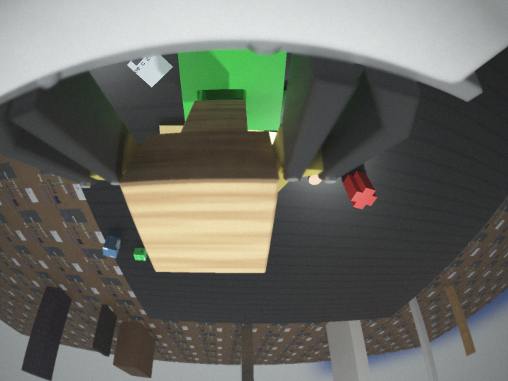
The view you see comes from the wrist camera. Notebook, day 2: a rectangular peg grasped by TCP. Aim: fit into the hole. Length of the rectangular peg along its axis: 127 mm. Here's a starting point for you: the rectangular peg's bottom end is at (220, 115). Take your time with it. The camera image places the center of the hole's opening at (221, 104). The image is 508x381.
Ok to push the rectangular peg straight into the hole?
Yes. It's lined up and straight, so slide it straight in.
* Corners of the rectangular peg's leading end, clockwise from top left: (193, 100), (245, 99), (244, 129), (196, 130)
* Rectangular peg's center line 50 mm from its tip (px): (215, 144)
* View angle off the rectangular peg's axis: 22 deg
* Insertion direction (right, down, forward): [0.00, -0.79, 0.62]
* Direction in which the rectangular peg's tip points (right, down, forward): [0.01, -0.78, 0.62]
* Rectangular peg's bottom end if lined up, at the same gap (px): (220, 114)
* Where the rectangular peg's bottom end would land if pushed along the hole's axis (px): (221, 104)
